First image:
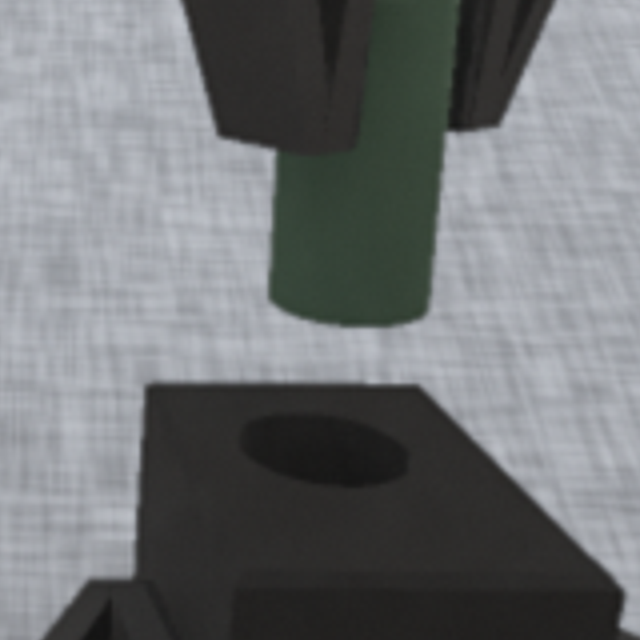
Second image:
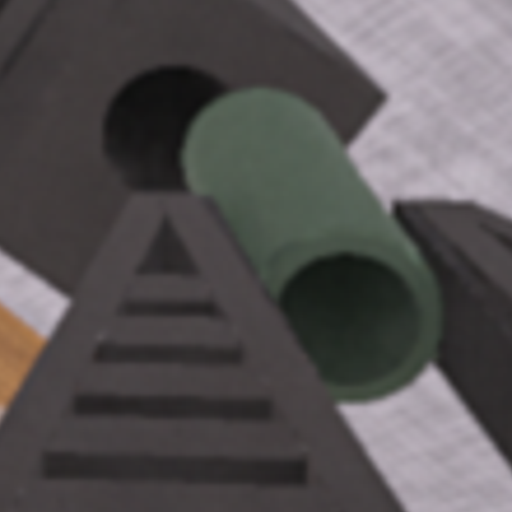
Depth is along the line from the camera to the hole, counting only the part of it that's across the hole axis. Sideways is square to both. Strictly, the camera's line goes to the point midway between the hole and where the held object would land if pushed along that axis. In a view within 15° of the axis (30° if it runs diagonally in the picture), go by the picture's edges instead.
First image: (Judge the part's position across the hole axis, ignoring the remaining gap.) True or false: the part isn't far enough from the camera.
False
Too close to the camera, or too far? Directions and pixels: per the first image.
Too far.
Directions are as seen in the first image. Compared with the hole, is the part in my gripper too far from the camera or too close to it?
It's too far from the camera.
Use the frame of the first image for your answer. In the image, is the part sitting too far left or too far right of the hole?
Right
